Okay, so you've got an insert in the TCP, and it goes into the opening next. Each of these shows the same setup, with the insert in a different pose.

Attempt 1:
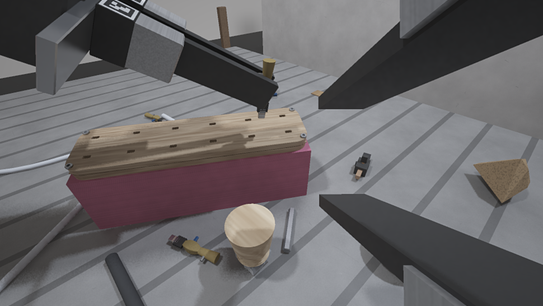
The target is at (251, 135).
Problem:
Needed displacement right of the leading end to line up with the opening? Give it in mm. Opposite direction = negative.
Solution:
-9.4
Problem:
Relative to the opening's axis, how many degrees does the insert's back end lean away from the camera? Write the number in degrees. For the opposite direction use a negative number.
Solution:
+2.1
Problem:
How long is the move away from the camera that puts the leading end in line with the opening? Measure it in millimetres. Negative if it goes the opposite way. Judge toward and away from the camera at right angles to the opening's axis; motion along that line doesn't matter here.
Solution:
-1.8
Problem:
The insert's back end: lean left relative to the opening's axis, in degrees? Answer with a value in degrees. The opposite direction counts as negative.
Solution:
-7.5
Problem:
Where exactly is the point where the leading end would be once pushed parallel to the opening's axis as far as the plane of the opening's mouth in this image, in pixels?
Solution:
(261, 134)

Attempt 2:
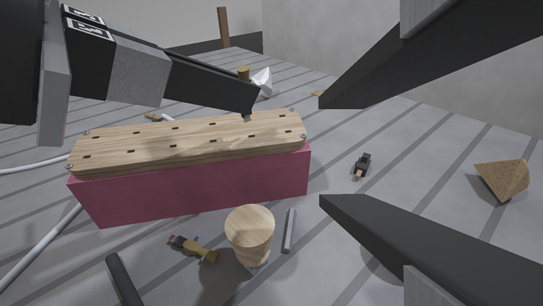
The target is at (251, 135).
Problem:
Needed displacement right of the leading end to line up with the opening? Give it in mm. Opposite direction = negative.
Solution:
+3.3
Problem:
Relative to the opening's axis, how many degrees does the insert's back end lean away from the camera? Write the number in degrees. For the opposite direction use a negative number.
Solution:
-5.1
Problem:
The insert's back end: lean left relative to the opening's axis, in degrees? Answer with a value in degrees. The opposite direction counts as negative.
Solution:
-0.2
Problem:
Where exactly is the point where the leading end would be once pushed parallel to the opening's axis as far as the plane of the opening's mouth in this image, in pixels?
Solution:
(248, 136)

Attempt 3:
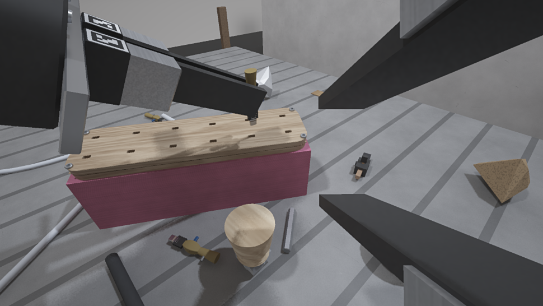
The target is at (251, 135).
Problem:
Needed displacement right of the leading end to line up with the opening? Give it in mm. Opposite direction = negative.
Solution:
-2.1
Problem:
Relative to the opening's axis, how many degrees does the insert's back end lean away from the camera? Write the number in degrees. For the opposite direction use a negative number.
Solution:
0.0
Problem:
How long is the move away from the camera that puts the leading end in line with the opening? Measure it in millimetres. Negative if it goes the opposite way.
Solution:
-0.7
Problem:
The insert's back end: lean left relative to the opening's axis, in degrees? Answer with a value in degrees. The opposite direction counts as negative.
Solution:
0.0
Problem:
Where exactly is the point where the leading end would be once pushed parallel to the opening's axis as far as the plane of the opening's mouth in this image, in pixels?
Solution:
(253, 135)

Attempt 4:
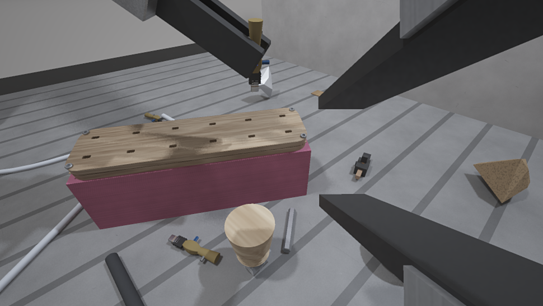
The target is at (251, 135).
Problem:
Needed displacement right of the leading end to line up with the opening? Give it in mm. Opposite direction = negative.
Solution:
-4.5
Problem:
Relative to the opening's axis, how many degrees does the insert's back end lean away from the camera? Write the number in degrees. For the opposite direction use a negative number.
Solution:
-0.4
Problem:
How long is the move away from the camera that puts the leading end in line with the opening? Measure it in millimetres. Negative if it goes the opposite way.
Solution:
-0.7
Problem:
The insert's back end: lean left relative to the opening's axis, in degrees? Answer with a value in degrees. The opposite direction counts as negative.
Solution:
-2.5
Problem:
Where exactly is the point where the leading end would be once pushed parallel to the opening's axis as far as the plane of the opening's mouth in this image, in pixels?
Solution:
(256, 135)

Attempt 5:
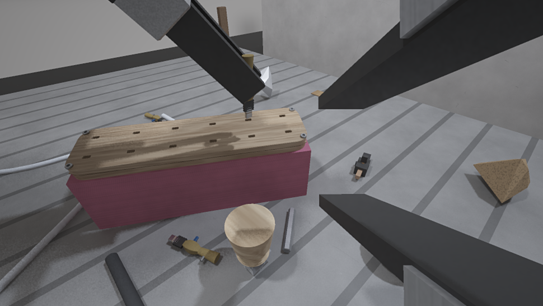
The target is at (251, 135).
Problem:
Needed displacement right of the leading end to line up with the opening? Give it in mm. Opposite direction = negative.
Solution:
+1.6
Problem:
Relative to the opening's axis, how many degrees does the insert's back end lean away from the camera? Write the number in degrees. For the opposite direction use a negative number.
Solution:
+9.2
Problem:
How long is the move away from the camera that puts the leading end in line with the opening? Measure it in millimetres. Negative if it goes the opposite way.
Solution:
-0.4
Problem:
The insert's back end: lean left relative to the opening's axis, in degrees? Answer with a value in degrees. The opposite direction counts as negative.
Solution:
-2.7
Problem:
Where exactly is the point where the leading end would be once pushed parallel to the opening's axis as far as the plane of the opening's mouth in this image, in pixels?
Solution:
(249, 135)

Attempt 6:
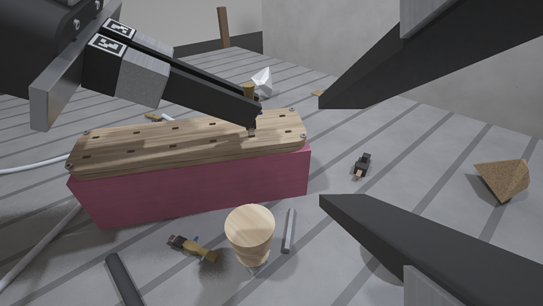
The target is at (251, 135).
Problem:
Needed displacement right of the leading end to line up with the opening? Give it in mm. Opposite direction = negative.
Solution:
0.0
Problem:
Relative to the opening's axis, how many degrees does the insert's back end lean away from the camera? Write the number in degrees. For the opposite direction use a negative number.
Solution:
0.0
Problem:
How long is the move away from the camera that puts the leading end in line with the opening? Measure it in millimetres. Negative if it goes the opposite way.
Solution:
0.0
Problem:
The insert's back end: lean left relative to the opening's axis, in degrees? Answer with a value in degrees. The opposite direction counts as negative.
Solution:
0.0
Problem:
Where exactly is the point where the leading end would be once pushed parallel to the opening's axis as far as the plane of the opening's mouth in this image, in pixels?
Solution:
(251, 135)

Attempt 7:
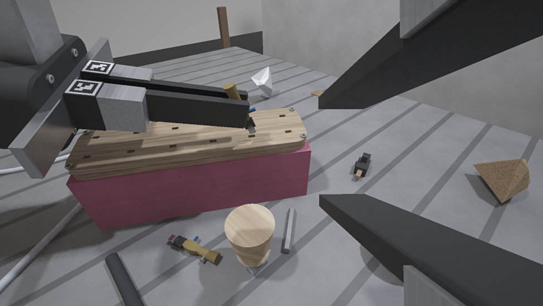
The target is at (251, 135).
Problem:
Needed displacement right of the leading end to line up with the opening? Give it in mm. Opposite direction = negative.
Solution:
-1.8
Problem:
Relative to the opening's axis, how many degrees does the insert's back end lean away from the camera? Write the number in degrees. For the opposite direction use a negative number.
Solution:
-1.9
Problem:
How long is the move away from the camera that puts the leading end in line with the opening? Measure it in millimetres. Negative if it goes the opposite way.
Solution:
+4.1
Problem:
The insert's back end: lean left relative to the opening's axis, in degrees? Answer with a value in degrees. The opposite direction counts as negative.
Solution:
+18.4
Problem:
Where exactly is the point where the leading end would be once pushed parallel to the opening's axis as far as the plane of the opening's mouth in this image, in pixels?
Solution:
(253, 138)

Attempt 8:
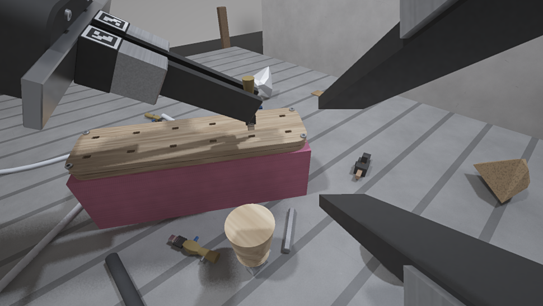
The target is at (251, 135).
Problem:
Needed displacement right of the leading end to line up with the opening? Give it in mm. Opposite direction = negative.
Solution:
0.0
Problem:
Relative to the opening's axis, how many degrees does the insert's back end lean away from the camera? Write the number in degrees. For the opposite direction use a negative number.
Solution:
-0.1
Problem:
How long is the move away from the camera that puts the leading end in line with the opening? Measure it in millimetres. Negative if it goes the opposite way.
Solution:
+0.1
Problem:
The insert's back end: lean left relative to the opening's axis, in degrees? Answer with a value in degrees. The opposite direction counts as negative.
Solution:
0.0
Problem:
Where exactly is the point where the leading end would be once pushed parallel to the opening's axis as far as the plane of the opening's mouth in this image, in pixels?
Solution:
(251, 136)
